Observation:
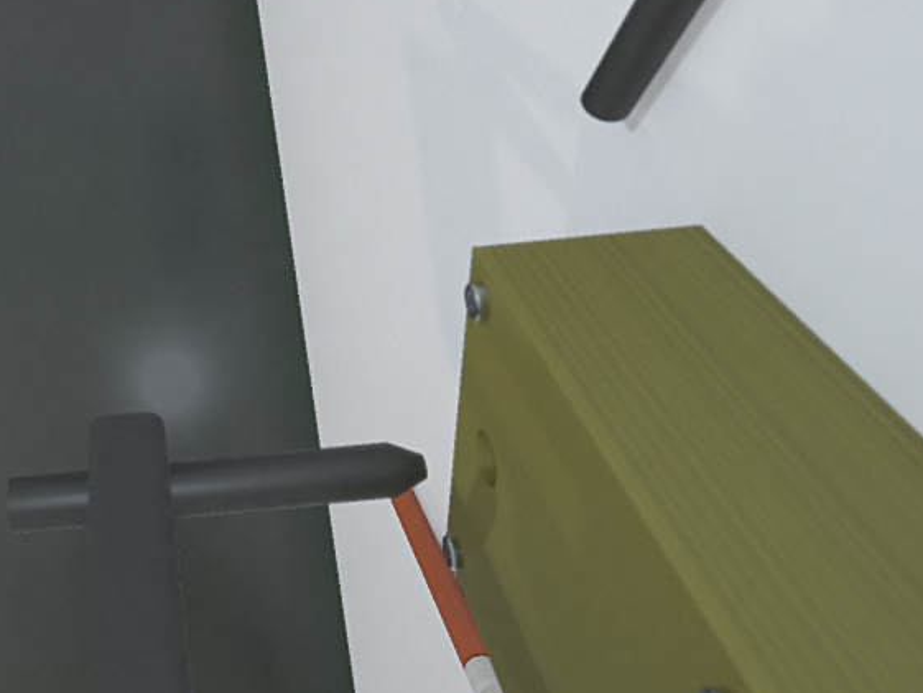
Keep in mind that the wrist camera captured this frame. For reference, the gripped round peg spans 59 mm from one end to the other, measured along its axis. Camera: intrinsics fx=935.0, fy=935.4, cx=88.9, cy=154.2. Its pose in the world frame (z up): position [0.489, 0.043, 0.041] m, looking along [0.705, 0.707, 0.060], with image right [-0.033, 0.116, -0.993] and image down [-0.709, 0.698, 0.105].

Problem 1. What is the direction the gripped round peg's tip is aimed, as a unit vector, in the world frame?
[0.01, -0.01, -1.00]

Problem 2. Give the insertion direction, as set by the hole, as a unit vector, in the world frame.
[0.00, 0.00, -1.00]

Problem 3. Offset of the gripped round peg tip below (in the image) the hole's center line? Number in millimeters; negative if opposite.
+0.4

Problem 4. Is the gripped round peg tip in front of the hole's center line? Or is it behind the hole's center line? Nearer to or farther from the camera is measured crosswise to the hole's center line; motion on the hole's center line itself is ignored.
in front

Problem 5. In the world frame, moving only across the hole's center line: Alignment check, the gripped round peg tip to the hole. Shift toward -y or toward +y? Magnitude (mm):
5.2 mm +y

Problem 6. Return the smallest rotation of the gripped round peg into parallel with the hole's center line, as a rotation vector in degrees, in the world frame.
[0, 0, 0]
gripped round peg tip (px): (423, 466)
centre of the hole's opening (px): (486, 457)
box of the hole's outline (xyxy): [475, 429, 496, 487]
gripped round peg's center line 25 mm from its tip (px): (246, 483)
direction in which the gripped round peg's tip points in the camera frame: [0.99, -0.11, -0.06]
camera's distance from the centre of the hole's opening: 15.6 cm
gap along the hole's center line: 10.5 mm
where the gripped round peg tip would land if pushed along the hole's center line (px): (499, 460)
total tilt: 1°
